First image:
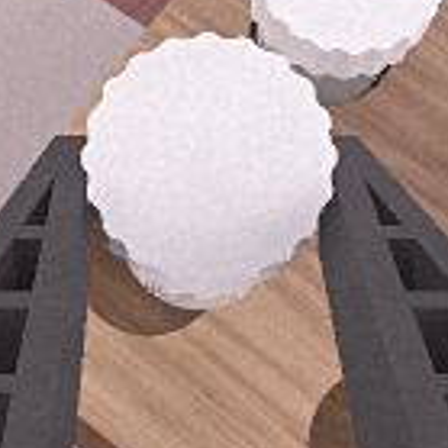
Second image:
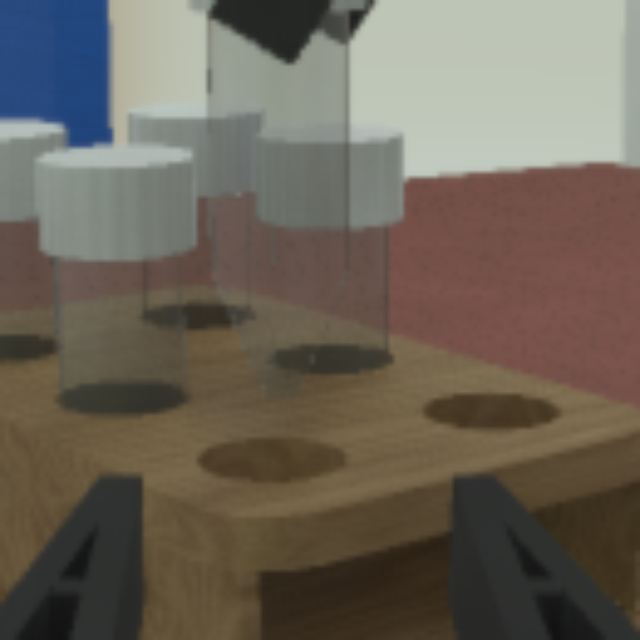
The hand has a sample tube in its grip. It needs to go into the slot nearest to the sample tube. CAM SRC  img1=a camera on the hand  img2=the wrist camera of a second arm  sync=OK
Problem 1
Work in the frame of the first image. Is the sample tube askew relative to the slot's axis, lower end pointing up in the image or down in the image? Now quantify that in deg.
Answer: 0.0°

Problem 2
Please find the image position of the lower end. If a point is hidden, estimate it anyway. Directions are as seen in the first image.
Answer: (196, 248)

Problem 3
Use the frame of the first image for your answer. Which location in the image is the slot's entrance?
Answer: (149, 258)

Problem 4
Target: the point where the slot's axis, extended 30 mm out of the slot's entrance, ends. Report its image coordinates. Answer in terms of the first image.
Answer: (146, 228)

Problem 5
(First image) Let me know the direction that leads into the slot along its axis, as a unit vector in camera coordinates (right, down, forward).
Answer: [0.00, 0.27, 0.96]

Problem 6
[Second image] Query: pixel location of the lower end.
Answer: (281, 392)

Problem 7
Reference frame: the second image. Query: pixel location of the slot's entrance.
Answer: (272, 459)

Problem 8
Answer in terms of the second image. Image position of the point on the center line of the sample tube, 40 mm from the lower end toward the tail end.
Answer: (279, 112)

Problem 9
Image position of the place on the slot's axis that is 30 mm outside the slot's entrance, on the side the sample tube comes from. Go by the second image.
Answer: (270, 248)

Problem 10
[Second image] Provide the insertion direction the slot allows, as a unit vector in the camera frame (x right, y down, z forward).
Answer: [0.01, 0.98, 0.22]

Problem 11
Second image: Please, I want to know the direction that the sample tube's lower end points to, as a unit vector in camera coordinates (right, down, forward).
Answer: [0.01, 0.98, 0.22]

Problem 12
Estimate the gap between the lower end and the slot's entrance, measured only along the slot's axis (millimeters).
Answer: 8 mm

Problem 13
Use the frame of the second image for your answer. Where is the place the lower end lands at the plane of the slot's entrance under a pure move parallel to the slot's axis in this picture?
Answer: (282, 445)

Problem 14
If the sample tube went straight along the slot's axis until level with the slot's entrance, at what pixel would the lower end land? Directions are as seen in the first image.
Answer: (195, 255)
